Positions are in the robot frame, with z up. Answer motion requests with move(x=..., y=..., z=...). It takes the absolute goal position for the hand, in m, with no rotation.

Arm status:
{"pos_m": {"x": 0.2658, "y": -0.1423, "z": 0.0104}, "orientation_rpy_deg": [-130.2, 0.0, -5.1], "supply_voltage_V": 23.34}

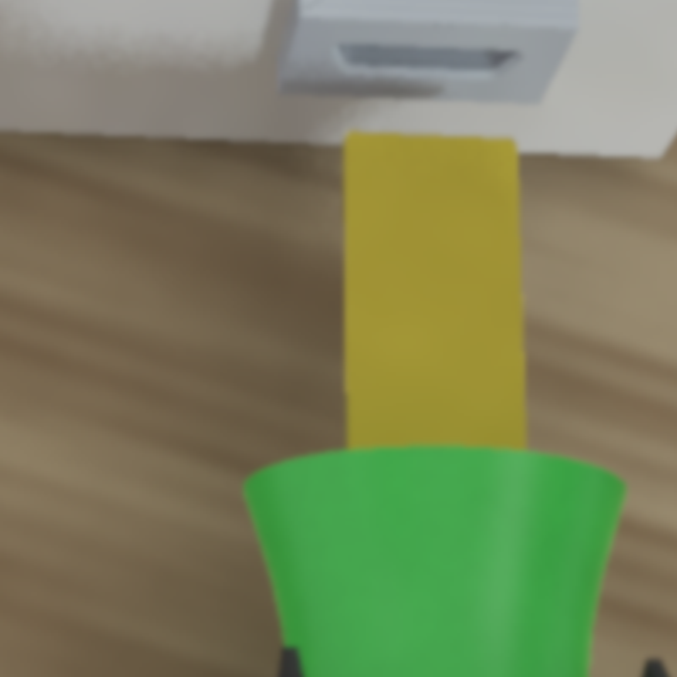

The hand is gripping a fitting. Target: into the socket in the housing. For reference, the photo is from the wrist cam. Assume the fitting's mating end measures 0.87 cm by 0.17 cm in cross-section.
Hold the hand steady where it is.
move(x=0.2658, y=-0.1423, z=0.0104)
